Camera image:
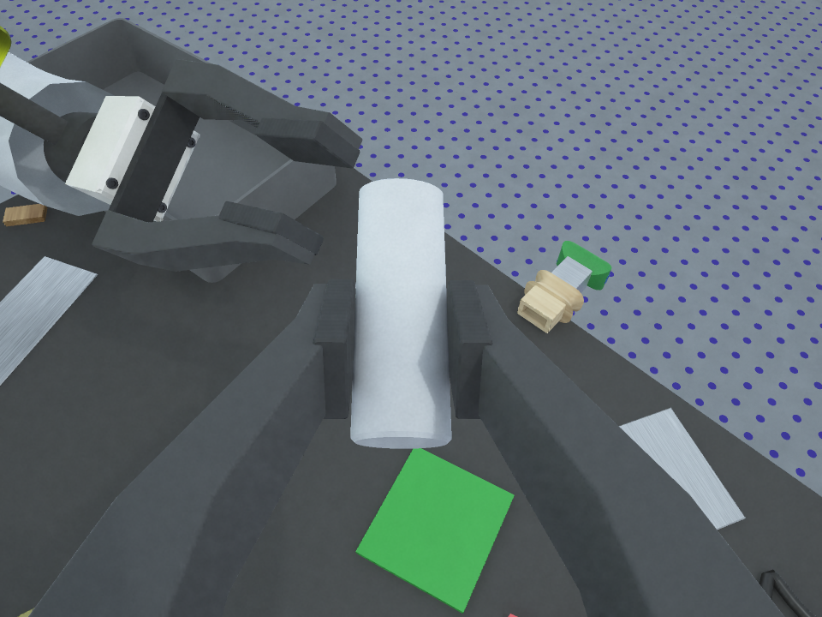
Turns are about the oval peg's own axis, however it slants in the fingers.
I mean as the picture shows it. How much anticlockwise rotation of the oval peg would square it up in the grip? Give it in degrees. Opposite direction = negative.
3
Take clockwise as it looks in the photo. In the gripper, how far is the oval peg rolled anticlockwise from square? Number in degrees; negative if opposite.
-3
